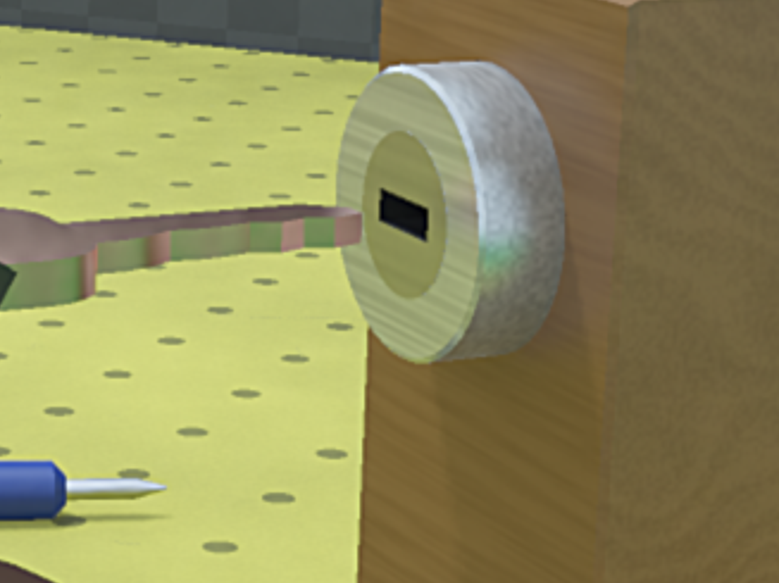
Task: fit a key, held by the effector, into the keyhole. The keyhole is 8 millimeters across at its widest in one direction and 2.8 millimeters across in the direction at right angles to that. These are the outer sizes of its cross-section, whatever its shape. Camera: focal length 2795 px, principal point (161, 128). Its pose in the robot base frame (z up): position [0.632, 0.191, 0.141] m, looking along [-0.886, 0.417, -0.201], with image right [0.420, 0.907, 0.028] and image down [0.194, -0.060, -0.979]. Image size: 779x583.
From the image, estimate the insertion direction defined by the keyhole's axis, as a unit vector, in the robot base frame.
[0.00, 1.00, 0.00]
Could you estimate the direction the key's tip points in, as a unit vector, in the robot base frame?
[0.00, 1.00, 0.00]
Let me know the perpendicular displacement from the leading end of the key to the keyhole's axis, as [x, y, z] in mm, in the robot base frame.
[-0.6, 0.0, 0.3]
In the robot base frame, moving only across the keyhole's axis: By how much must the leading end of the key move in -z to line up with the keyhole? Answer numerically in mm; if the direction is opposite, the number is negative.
0
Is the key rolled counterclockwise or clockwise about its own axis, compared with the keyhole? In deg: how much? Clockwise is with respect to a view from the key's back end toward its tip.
counterclockwise, 2°
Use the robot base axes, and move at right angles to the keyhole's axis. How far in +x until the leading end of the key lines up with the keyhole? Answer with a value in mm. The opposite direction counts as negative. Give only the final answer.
-1
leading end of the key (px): (354, 224)
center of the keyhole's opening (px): (403, 214)
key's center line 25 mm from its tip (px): (65, 249)
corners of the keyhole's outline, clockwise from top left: (380, 187), (429, 208), (428, 243), (378, 220)
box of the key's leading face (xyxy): [347, 207, 362, 242]
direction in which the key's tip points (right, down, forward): [0.91, -0.06, 0.42]
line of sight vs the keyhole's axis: 61°
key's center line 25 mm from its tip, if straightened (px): (65, 249)
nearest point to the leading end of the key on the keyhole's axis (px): (351, 219)
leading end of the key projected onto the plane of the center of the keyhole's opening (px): (407, 220)
